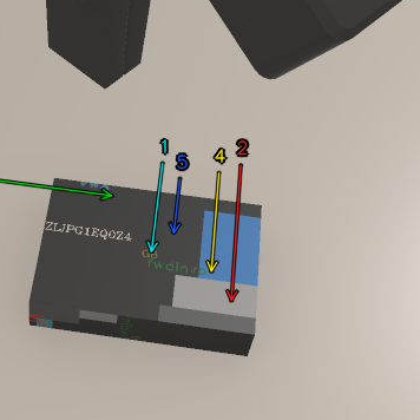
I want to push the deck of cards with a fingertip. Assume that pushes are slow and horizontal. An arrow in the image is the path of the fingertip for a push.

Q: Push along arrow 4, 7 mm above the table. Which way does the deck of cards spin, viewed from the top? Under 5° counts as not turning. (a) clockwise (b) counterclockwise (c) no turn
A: a
